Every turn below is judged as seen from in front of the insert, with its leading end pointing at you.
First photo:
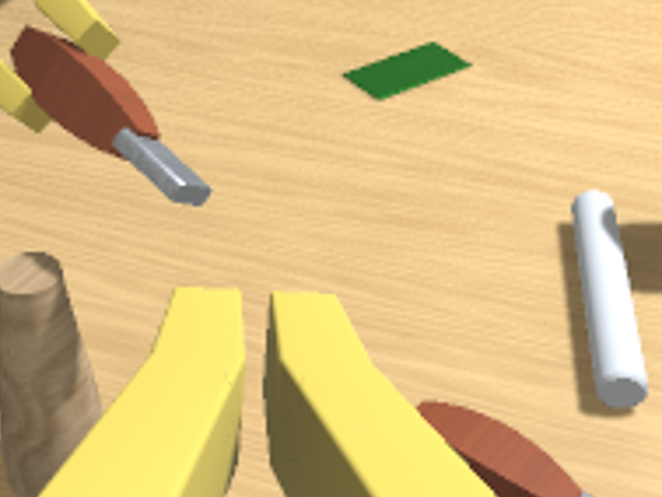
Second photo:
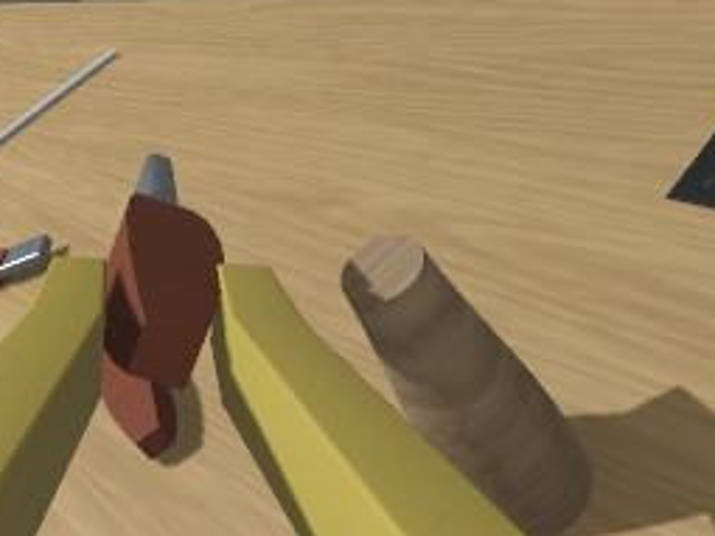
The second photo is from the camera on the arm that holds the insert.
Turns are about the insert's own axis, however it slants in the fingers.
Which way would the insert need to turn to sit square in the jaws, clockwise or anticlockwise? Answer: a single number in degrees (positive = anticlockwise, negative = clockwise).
-15.2
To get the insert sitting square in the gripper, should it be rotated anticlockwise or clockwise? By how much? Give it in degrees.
Clockwise, 15.2°
